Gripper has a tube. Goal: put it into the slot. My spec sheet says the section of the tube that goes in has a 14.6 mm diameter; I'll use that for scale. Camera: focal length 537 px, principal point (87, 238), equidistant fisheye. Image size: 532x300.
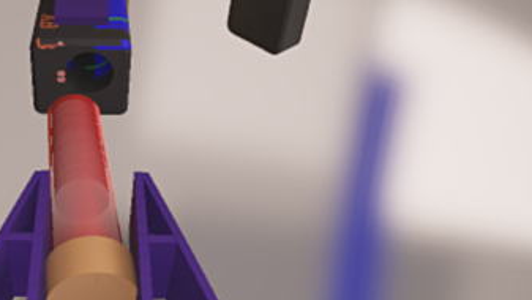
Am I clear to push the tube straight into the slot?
Not yet. Tilt the tube's tail end 5.1° left and 5.0° farther from the camera, pivoting on its leading end. Shift the tube 4 mm right and 4 mm farther from the camera. Then push it straight in.
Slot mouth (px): (89, 72)
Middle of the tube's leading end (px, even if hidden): (73, 115)
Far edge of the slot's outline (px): (88, 92)
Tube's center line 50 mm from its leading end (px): (86, 242)
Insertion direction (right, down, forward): [0.02, -0.76, 0.65]
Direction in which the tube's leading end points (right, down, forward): [-0.08, -0.70, 0.71]
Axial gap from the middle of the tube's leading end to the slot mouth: 29 mm
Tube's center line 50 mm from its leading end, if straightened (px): (65, 256)
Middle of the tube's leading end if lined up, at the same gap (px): (88, 126)
